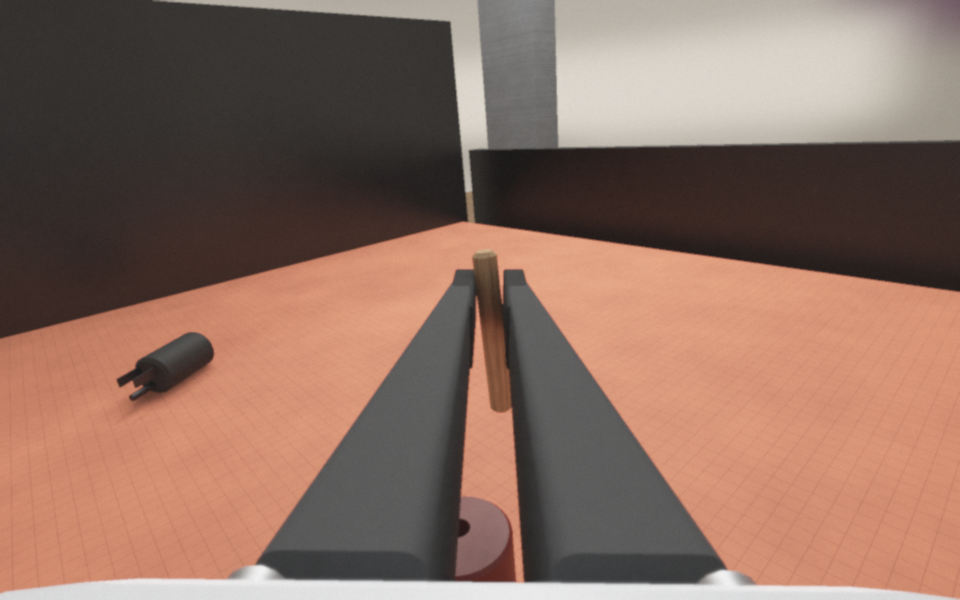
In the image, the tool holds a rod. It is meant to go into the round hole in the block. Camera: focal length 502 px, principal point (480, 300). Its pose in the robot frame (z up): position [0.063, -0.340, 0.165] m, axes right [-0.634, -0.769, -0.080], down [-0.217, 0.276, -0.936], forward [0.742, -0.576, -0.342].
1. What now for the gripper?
Shift the rod 18.5 mm left and 19.7 mm closer to the camera. Then guide it straight in.
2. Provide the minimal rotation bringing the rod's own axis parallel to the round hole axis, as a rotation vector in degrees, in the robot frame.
[0, -3, 0]
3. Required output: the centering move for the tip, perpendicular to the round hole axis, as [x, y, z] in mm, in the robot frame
[-5.2, 26.5, 0.0]
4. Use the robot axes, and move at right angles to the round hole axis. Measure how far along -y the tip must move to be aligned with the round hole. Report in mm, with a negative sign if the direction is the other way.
-26.5
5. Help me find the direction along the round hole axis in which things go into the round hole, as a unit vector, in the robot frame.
[0.00, 0.00, -1.00]
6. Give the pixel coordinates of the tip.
(501, 409)
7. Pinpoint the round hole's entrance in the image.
(457, 527)
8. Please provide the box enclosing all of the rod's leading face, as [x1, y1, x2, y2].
[494, 405, 509, 413]
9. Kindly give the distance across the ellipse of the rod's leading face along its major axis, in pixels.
15
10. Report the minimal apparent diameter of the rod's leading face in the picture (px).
8
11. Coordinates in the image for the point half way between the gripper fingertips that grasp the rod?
(489, 294)
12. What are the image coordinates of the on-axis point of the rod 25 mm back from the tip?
(494, 342)
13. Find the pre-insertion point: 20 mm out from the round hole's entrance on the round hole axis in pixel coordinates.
(451, 477)
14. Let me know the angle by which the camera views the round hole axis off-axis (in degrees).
46
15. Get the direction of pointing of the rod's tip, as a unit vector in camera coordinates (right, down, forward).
[0.11, 0.94, 0.31]
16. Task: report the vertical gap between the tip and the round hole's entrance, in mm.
30.3
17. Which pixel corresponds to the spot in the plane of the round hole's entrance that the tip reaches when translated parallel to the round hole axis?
(507, 480)
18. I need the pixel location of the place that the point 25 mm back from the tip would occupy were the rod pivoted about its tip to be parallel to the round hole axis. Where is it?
(496, 343)
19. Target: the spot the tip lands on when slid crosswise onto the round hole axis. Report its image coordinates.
(448, 450)
